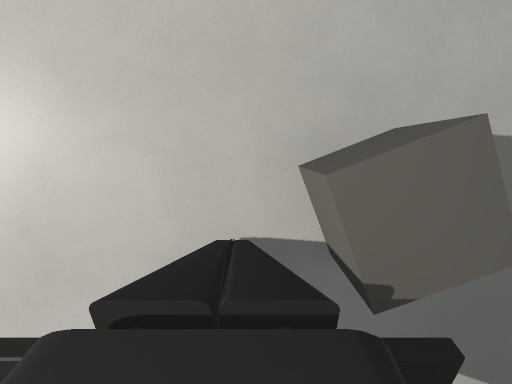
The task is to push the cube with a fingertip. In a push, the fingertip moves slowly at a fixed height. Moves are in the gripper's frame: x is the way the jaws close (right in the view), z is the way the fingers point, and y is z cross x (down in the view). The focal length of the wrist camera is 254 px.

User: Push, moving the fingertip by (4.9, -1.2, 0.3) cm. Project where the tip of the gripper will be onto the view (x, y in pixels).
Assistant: (345, 219)

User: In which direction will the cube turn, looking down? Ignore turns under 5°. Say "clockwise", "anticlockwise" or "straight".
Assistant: anticlockwise

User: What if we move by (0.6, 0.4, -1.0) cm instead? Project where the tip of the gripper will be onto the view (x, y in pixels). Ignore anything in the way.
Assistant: (245, 269)

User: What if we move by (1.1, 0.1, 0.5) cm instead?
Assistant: (257, 242)
